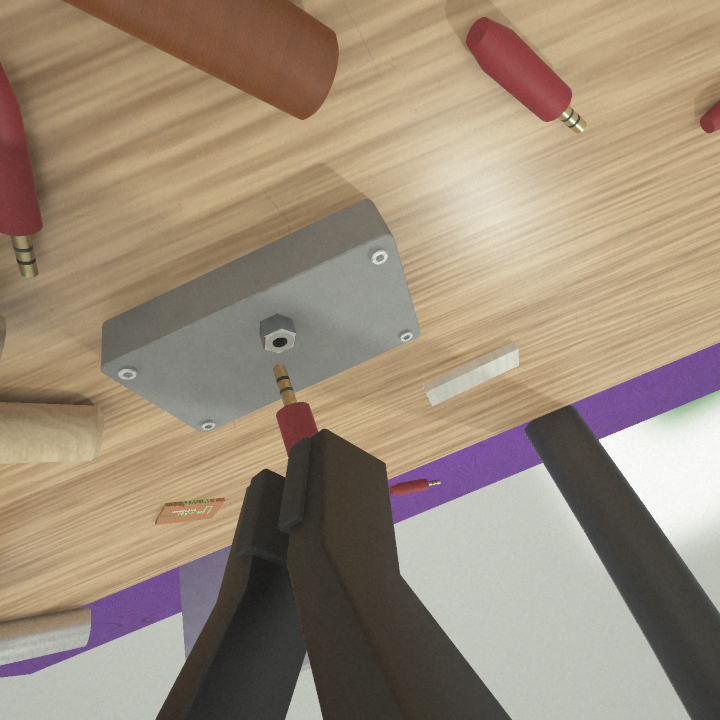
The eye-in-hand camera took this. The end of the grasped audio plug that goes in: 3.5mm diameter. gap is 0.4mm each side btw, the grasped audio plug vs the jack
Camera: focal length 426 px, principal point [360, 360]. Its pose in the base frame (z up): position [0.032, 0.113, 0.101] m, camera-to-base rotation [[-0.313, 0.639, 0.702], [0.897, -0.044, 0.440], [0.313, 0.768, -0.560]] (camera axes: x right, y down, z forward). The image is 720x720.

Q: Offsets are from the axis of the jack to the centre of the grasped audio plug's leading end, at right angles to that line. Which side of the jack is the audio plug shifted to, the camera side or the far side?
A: The far side, 1 mm.
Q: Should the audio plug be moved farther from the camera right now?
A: No
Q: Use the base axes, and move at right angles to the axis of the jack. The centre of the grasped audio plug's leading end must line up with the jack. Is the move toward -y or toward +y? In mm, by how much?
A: 2 mm +y
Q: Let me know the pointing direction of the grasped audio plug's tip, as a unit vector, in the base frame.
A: [-0.08, -0.07, -0.99]
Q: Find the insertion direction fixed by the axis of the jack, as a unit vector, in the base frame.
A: [0.00, 0.00, -1.00]
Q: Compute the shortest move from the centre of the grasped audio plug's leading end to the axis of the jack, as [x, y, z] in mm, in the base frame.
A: [-1.3, 1.8, 0.0]
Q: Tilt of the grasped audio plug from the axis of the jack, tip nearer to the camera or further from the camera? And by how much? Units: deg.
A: 5° nearer
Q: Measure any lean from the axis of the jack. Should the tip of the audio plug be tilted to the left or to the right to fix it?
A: The tip should be tilted to the right.
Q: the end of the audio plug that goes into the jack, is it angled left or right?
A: left
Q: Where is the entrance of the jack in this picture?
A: [280, 342]
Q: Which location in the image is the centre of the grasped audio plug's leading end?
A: [278, 366]
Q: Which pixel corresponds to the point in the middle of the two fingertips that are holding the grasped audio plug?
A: [314, 476]
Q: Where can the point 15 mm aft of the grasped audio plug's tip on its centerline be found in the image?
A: [294, 414]
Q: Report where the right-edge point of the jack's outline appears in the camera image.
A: [287, 340]
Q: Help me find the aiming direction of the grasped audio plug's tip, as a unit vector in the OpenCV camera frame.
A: [-0.35, -0.81, 0.47]
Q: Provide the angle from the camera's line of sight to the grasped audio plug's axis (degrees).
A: 59
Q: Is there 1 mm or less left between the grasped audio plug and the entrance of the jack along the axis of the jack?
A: No
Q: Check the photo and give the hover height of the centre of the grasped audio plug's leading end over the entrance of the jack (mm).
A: 8
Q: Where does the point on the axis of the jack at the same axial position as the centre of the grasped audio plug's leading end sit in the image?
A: [285, 363]
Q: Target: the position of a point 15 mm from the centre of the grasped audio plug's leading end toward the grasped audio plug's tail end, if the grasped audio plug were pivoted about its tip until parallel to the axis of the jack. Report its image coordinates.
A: [290, 412]
